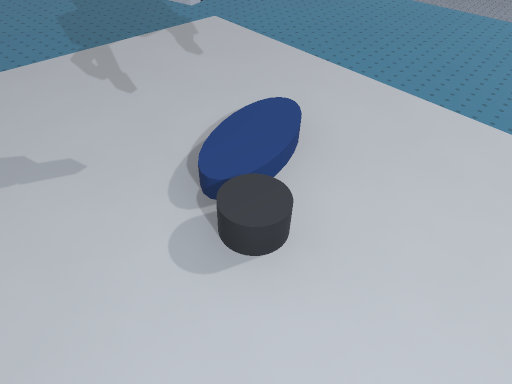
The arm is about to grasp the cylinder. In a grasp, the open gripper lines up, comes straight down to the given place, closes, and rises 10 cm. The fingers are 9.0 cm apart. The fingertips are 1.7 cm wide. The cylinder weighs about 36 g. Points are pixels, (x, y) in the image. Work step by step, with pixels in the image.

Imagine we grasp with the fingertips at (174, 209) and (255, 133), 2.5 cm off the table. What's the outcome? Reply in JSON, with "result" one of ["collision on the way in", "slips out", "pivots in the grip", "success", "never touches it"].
Way in: clear.
Between the pads: nothing. They close 0.3 cm to the side of it.
Answer: {"result": "never touches it"}
